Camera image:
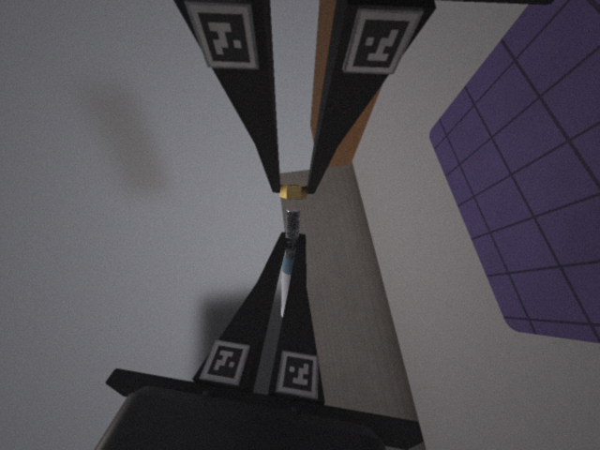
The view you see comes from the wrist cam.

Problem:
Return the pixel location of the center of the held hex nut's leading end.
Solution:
(293, 197)

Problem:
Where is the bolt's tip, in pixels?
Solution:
(293, 209)

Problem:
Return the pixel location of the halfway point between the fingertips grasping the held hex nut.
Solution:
(293, 190)

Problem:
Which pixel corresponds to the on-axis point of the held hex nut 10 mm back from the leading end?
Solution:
(293, 185)

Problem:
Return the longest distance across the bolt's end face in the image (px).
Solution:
14

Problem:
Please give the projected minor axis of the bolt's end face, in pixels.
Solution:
3

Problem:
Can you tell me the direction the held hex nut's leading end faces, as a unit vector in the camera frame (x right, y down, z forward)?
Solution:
[-0.07, 0.96, 0.28]

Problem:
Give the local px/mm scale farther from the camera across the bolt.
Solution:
0.3

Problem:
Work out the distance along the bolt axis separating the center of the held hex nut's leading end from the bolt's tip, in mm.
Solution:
9.3

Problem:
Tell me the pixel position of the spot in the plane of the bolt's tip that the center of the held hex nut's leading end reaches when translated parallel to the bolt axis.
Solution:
(292, 209)

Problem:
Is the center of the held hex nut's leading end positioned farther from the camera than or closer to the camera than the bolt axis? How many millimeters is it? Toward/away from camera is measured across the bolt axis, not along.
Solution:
Hard to tell from this view: probably between 6.0 mm closer and 10.0 mm farther. I'd look again from closer, or from another side.

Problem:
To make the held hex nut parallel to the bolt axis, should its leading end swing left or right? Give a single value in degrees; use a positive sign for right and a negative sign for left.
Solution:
+2.0

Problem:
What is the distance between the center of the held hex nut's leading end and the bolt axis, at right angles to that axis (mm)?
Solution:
2.1
